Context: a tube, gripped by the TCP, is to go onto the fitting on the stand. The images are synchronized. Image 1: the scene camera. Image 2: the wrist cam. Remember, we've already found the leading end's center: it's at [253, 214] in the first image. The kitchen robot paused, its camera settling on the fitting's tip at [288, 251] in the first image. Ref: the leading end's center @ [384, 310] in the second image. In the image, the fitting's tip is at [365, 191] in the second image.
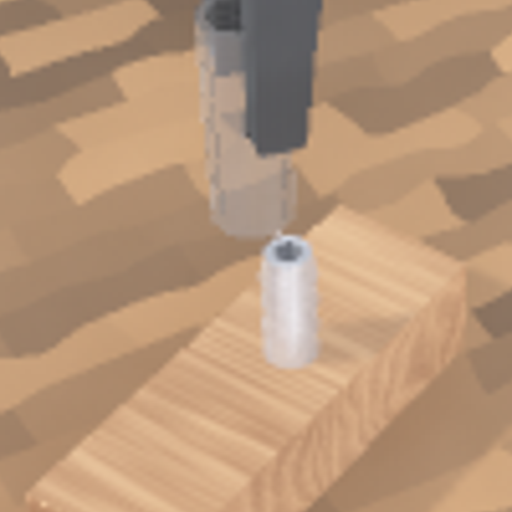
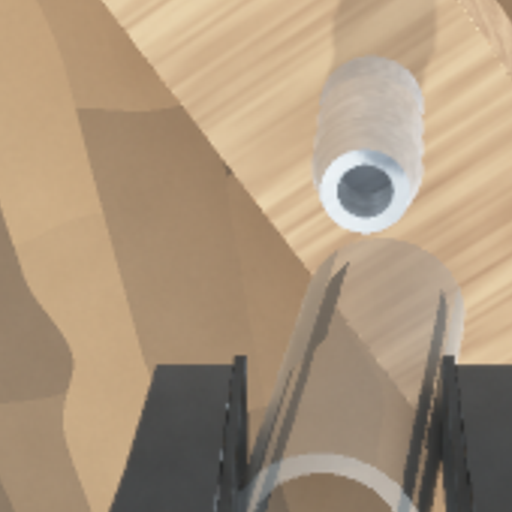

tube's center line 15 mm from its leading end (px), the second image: [360, 406]
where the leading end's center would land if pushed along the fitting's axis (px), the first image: [256, 267]
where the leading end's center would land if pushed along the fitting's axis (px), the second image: [387, 255]
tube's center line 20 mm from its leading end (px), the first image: [244, 92]
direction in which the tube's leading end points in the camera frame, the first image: [0.02, 0.75, 0.66]
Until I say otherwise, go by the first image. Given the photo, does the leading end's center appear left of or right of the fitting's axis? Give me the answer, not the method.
left
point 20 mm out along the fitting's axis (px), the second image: [357, 303]
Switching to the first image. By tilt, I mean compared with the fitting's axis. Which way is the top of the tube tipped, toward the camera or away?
away
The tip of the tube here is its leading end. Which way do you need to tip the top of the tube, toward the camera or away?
toward
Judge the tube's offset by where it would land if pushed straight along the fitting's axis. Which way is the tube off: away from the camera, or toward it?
toward
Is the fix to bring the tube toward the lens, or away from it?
Away from the lens, 3.0 mm.
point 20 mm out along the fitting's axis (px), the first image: [283, 141]
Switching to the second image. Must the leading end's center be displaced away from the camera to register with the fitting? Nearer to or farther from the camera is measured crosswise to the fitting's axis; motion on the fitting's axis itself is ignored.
no
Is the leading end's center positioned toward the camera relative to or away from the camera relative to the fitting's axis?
away
